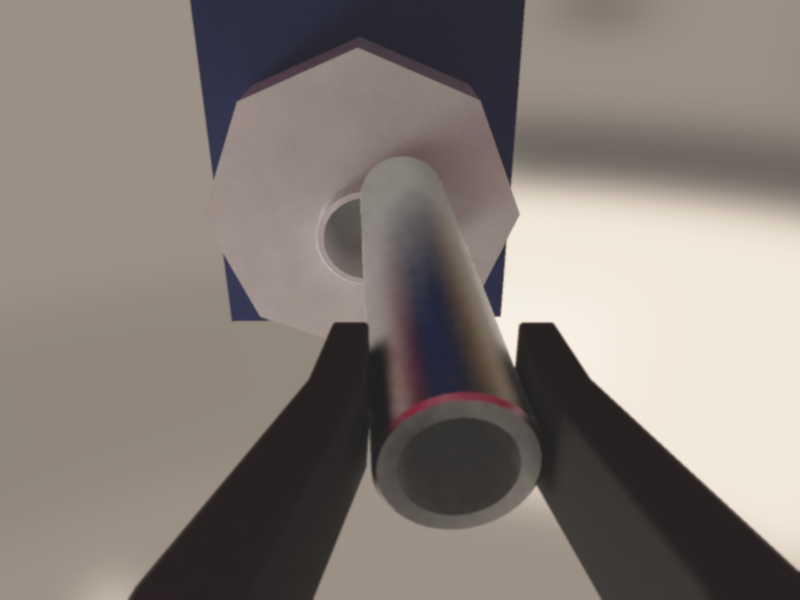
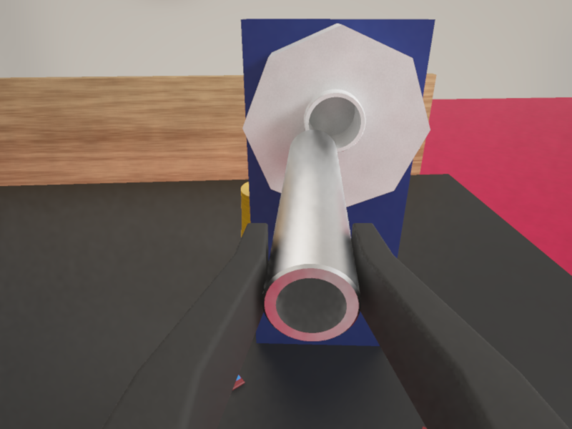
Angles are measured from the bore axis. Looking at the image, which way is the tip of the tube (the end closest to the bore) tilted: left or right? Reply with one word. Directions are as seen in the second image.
right
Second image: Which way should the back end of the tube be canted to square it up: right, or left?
It should be canted right.
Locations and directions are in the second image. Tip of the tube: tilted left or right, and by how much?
Right by 2°
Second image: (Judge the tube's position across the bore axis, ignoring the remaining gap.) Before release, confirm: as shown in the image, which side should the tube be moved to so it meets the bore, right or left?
Right
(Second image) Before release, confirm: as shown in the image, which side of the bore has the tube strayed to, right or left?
Left
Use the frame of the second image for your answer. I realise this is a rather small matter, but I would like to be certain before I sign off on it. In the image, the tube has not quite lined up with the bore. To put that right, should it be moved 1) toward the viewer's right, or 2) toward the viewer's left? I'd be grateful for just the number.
1
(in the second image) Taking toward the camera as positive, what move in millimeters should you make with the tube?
11.1 mm
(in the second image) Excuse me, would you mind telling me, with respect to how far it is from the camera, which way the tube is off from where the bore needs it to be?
Too far from the camera
